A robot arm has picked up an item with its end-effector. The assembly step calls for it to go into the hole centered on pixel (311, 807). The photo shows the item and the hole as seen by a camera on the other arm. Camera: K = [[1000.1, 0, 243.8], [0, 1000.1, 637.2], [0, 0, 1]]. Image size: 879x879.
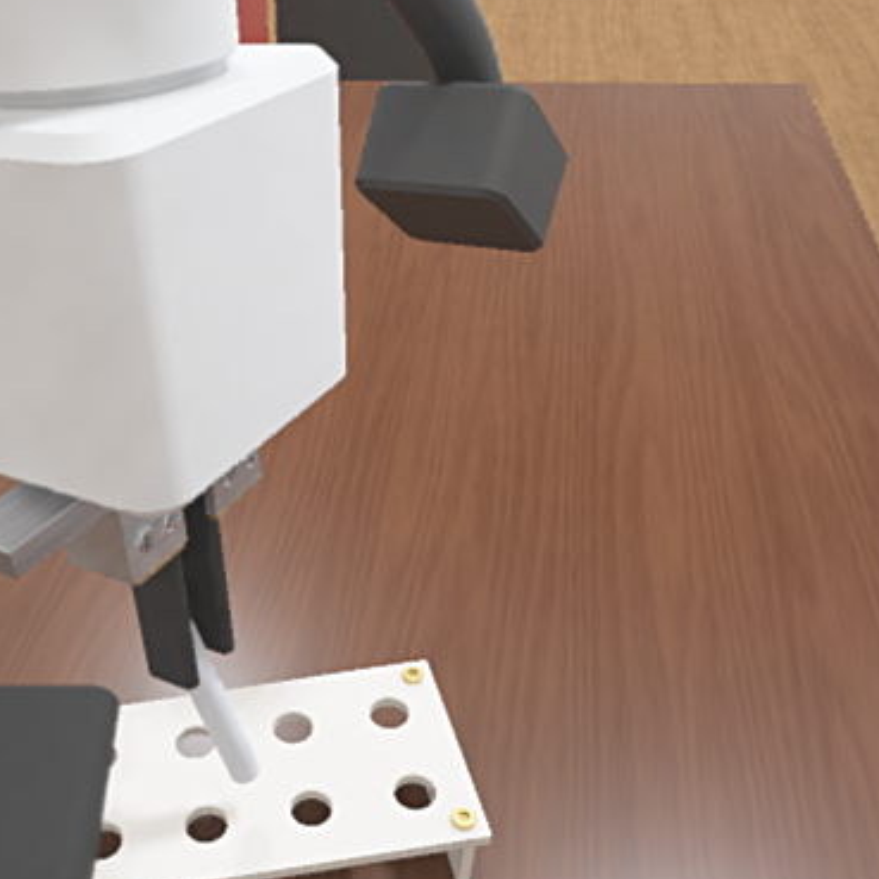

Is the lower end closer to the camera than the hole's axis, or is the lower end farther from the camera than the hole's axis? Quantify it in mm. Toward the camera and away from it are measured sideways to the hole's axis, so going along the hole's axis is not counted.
Farther, 3 mm

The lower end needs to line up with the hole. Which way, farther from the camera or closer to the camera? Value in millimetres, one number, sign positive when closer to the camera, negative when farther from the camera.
3

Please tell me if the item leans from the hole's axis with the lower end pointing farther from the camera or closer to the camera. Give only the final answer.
Closer

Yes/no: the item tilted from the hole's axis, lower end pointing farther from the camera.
No

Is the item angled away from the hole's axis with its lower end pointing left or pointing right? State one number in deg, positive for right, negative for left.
16
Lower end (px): [246, 773]
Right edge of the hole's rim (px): [332, 806]
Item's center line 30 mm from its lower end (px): [203, 686]
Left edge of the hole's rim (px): [289, 808]
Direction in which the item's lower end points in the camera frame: [0.34, 0.77, 0.55]
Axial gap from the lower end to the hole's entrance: 12 mm
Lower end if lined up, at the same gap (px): [310, 779]
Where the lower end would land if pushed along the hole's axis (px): [249, 801]
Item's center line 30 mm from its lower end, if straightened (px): [238, 695]
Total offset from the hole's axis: 16 mm
